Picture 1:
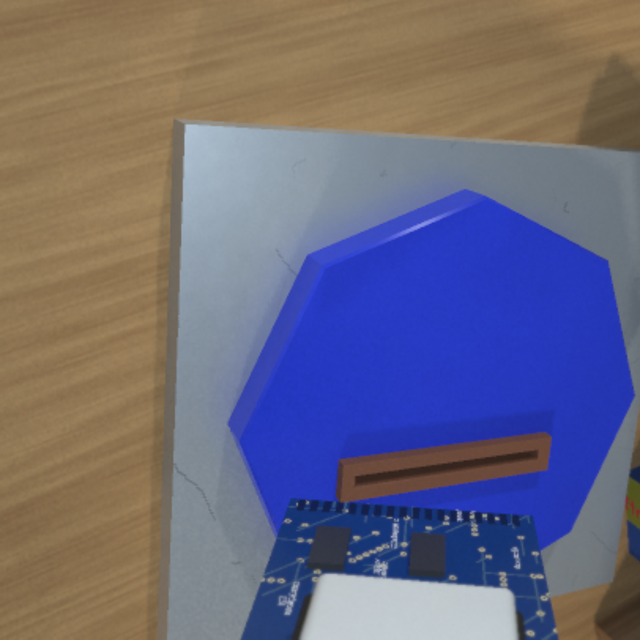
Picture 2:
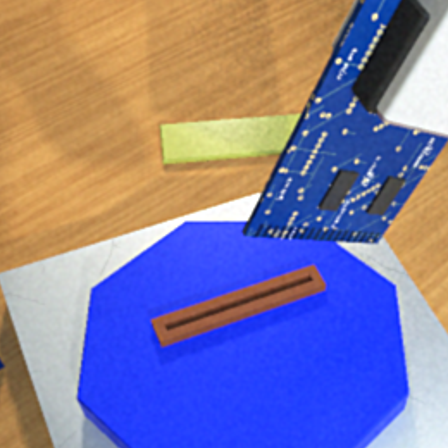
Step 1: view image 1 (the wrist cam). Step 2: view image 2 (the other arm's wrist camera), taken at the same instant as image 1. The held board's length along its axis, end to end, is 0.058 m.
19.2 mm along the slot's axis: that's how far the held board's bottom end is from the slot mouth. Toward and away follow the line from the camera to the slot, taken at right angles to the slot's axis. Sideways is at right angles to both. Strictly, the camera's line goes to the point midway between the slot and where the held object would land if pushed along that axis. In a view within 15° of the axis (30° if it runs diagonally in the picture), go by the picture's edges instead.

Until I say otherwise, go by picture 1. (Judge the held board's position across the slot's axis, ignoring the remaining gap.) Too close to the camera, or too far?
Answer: Too close.

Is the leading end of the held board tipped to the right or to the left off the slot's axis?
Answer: right

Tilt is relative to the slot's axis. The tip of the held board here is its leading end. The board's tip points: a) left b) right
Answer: b

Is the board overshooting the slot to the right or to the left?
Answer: left

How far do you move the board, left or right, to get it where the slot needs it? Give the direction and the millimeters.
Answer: 10.0 mm right

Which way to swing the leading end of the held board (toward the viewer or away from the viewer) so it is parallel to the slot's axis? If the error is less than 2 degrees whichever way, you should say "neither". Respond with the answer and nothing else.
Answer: toward

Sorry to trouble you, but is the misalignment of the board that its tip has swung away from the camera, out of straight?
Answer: Yes
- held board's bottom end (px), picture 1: x=412, y=510
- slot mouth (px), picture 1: x=452, y=467
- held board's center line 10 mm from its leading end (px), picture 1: x=410, y=543
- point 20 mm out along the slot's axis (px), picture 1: x=506, y=517
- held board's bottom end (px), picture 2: x=313, y=238
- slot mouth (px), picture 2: x=240, y=301
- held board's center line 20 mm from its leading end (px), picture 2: x=355, y=169
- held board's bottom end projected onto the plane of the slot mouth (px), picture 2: x=310, y=290
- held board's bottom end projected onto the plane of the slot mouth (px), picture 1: x=367, y=460
